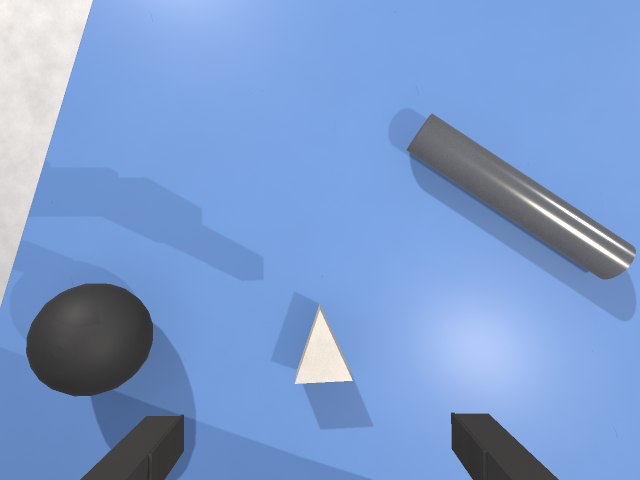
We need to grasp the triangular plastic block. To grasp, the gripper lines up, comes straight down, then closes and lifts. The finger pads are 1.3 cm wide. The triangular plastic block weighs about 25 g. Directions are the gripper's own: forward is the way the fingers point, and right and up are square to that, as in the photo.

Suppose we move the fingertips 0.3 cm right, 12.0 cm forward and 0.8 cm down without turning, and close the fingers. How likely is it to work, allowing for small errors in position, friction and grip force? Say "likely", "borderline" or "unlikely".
borderline
